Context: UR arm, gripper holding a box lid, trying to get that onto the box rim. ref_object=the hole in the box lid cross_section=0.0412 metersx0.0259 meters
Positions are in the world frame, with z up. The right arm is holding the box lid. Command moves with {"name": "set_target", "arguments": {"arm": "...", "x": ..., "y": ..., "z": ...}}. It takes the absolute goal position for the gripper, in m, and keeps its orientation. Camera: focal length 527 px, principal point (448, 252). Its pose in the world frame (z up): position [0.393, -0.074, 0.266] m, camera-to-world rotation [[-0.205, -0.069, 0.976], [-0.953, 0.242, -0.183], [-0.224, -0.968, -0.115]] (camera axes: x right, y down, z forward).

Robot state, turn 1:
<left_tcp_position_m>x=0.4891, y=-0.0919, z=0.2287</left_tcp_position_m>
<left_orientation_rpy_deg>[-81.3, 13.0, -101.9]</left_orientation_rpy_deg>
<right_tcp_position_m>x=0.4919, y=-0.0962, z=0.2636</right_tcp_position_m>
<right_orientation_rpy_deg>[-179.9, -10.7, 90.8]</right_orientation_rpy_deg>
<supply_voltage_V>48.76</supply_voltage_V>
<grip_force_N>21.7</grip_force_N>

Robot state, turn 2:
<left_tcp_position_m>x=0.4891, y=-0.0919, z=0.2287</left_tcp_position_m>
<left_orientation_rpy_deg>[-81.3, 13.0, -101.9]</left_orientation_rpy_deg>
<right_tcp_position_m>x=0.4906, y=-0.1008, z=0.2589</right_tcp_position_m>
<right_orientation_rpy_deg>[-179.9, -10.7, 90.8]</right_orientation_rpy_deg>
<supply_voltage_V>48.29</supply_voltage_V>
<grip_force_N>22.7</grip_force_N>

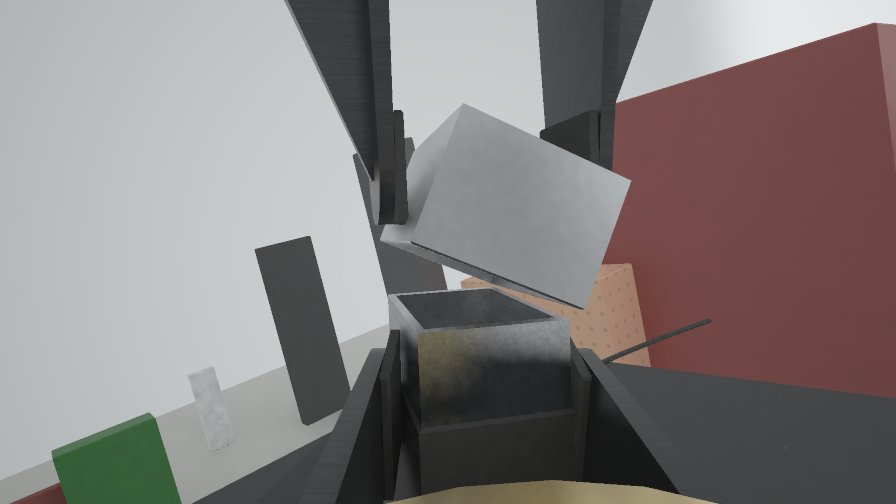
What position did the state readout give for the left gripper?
x=0.4891, y=-0.0919, z=0.2287
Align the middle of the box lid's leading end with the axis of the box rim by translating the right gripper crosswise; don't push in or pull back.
{"name": "set_target", "arguments": {"arm": "right", "x": 0.4908, "y": -0.1007, "z": 0.2589}}
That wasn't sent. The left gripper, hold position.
{"name": "set_target", "arguments": {"arm": "left", "x": 0.4891, "y": -0.0919, "z": 0.2287}}
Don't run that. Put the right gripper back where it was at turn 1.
{"name": "set_target", "arguments": {"arm": "right", "x": 0.4919, "y": -0.0962, "z": 0.2636}}
